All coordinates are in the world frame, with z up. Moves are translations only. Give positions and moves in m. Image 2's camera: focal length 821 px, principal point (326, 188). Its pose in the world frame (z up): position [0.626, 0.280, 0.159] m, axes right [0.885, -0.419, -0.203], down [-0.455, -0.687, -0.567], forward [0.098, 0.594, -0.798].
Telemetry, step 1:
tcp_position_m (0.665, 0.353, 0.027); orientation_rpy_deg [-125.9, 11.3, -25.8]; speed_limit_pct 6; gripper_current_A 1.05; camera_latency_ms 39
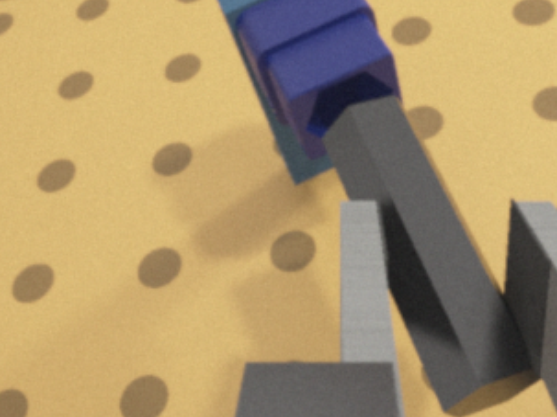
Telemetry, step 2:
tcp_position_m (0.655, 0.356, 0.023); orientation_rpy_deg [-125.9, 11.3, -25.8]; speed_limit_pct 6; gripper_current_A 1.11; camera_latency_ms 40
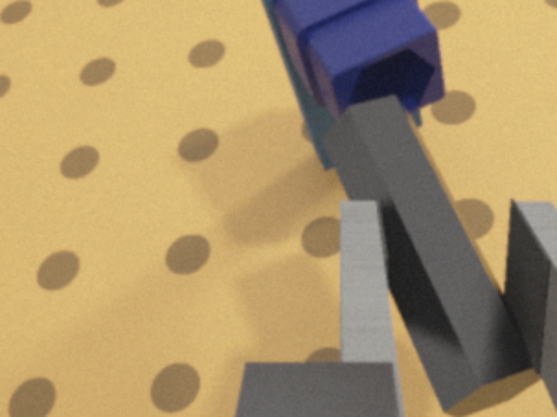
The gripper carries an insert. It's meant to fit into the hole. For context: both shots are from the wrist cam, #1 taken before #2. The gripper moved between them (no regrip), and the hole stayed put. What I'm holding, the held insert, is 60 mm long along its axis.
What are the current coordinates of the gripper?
(0.655, 0.356, 0.023)
